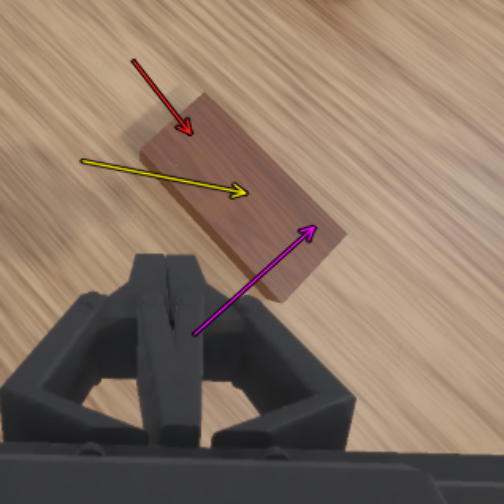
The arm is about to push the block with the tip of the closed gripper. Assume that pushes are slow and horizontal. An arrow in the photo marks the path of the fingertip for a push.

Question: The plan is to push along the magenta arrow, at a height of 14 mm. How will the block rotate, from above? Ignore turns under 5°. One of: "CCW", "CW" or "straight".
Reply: CCW
